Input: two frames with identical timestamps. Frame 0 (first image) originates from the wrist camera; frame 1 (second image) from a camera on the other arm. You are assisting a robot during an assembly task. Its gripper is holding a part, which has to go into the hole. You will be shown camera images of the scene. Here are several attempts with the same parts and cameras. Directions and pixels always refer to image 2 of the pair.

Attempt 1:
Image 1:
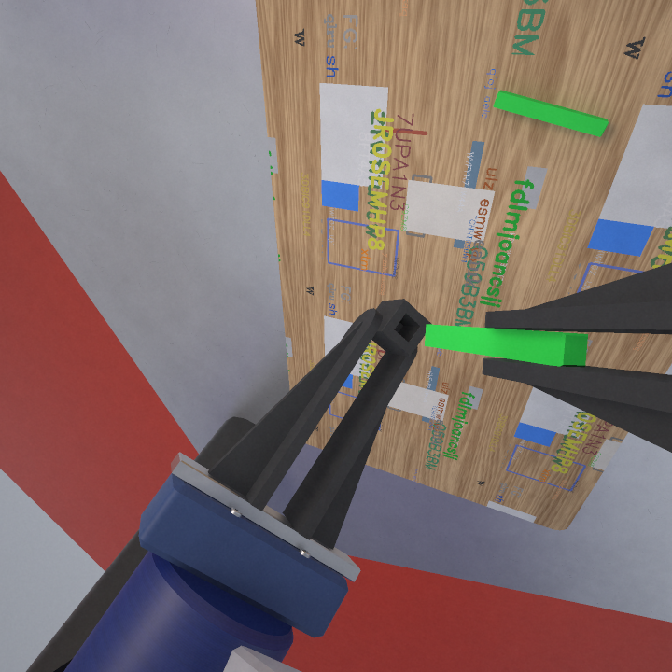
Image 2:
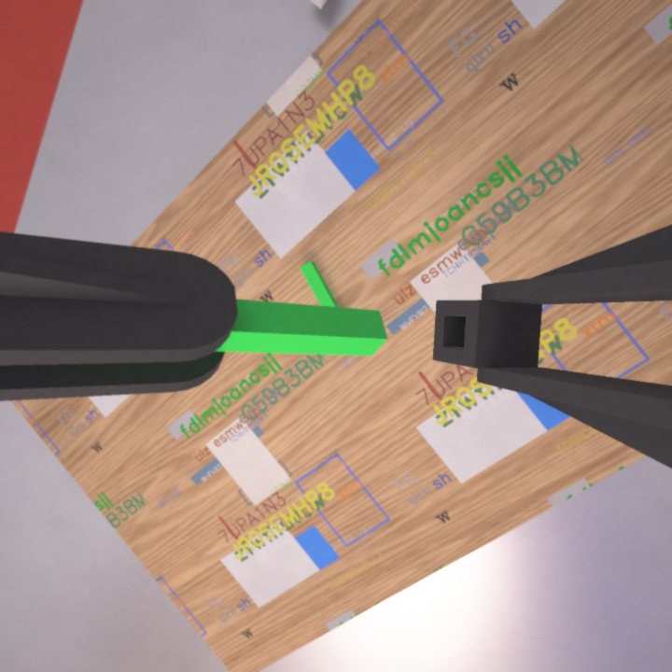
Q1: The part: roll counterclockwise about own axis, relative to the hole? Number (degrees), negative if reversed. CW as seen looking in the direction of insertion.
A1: 35
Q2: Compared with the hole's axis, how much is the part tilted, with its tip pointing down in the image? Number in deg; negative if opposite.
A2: 1
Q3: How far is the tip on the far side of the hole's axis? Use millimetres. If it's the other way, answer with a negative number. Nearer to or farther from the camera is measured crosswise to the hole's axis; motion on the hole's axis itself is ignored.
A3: -3.7
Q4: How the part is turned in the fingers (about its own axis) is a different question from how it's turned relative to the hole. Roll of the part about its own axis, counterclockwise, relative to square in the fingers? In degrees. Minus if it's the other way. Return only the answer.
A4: 0
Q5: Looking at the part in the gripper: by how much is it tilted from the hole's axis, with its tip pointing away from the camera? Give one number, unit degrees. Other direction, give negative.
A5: 1
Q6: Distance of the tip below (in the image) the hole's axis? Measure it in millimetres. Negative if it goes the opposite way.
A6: 1.0

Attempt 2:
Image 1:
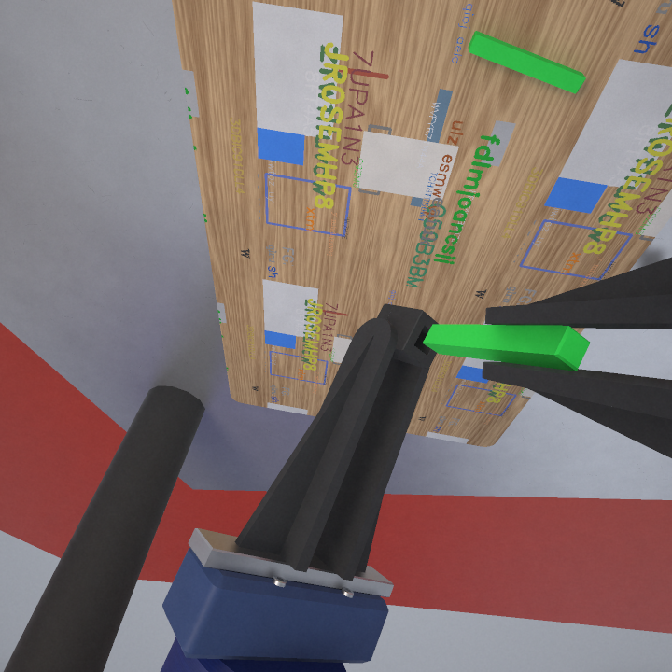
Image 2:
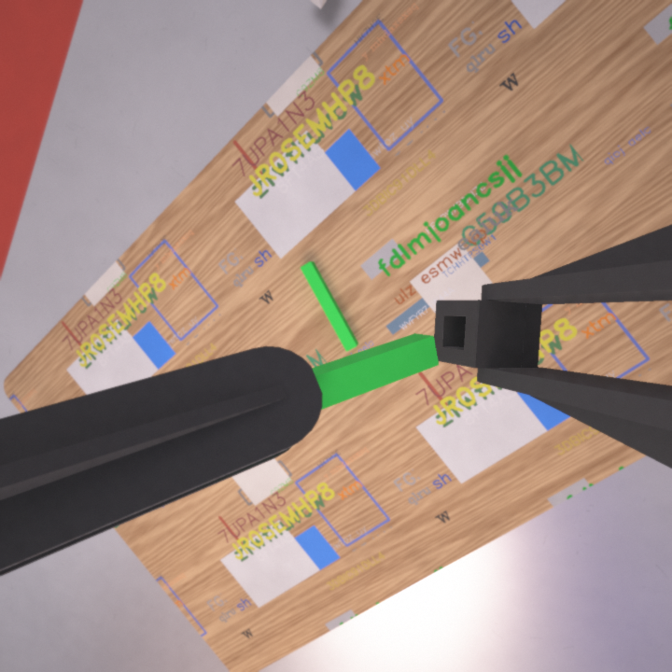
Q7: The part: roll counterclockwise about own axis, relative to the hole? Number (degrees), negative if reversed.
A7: -1
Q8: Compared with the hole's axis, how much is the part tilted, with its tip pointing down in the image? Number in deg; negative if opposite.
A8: -17
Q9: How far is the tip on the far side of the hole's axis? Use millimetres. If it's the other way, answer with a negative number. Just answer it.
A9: 0.2
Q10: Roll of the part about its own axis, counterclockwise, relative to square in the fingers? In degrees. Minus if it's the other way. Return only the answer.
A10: -28
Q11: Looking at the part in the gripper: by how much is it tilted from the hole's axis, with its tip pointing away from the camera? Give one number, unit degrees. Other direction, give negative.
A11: -1
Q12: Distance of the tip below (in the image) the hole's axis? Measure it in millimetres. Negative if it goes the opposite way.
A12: 4.7

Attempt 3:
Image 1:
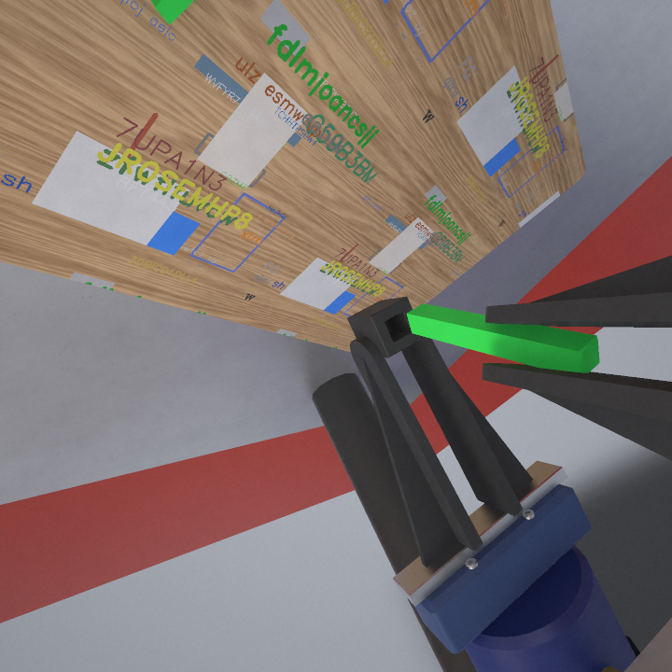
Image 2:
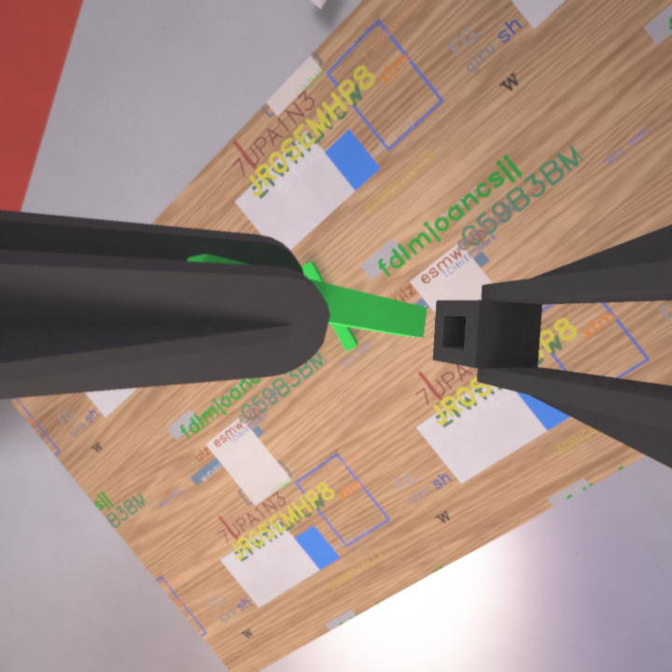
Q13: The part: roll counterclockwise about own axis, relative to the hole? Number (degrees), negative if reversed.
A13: 1
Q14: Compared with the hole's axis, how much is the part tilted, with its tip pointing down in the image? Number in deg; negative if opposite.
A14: 6
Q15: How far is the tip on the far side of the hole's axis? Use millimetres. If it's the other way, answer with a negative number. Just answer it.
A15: 2.3
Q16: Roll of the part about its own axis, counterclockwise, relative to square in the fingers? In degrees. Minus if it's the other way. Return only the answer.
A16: 31
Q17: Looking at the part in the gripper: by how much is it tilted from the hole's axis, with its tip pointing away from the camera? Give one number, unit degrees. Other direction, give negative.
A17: 15
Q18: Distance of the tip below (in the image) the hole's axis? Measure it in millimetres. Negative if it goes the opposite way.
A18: -2.4
